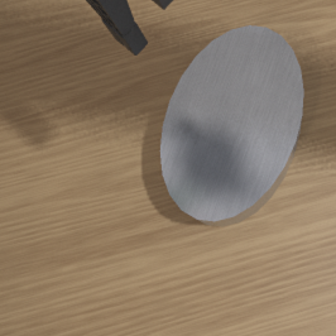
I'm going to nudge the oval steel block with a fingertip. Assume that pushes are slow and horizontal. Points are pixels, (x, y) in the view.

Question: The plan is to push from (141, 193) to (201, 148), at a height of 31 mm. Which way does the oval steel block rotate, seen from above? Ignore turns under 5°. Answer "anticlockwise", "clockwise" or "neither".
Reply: neither
